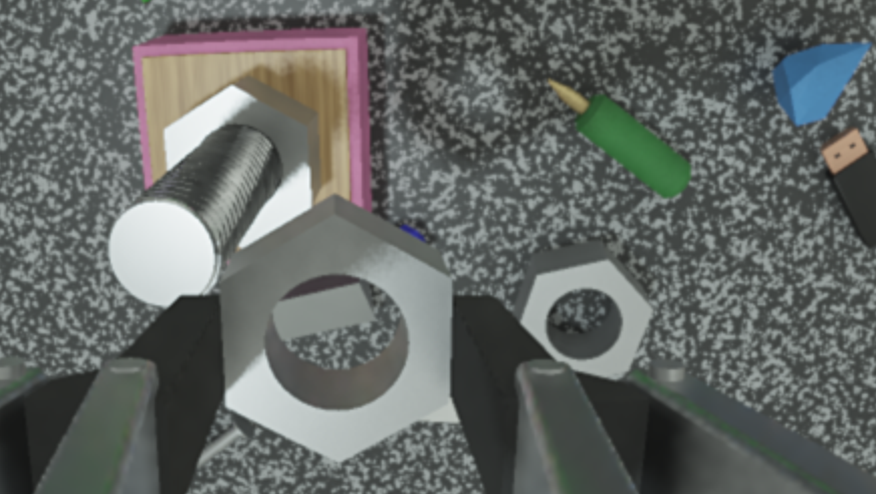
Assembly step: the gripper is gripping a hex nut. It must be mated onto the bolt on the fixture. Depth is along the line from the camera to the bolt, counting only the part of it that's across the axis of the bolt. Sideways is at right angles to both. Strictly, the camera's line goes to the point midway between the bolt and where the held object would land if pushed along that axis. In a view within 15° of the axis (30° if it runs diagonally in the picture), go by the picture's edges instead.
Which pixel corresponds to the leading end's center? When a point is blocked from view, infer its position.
(336, 308)
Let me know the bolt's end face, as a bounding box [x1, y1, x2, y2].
[109, 202, 213, 305]
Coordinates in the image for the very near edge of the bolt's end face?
(184, 210)
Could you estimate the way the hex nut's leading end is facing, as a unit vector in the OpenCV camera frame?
[0.00, -0.31, 0.95]
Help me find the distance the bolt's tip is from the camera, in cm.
18.6 cm
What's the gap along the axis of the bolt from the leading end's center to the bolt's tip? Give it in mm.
5 mm
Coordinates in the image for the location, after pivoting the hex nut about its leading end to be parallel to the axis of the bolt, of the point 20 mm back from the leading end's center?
(322, 354)
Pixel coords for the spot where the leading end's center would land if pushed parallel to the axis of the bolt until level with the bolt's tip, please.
(340, 298)
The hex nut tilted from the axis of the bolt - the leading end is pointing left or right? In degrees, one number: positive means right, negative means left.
-3.0
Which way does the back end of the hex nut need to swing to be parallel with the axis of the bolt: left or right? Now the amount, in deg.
left, 3.0°
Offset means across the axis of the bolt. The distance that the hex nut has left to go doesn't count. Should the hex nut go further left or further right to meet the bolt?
left
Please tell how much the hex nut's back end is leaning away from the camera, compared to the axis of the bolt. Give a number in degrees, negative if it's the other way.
-8.5
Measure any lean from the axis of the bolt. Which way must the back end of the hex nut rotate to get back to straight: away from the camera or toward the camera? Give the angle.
Away from the camera, 8.5°
